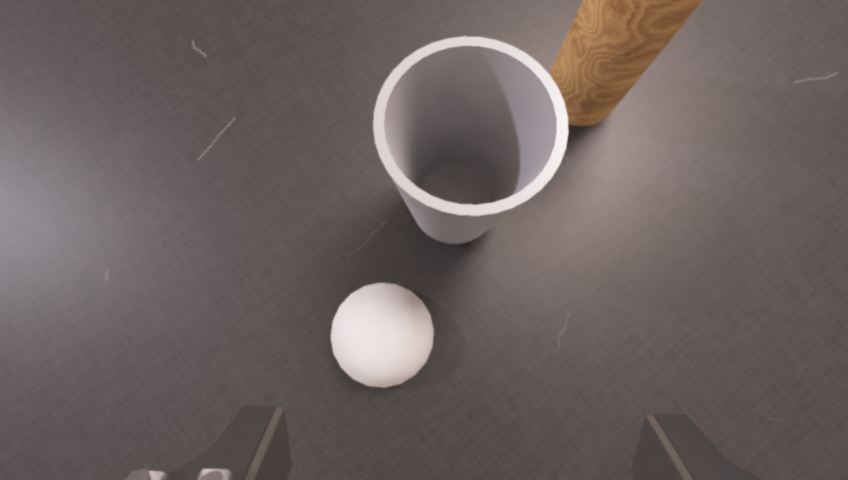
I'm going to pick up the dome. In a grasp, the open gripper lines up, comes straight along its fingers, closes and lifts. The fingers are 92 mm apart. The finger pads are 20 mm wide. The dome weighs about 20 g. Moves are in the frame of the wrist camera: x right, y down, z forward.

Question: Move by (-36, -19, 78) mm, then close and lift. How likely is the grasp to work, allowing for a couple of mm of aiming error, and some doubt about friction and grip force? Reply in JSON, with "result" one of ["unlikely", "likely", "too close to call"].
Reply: {"result": "unlikely"}

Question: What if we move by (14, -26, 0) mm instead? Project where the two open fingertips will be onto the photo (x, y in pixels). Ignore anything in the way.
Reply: (340, 336) and (688, 343)

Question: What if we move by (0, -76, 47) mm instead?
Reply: (327, 175) and (575, 179)

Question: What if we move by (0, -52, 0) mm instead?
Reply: (288, 240) and (636, 246)
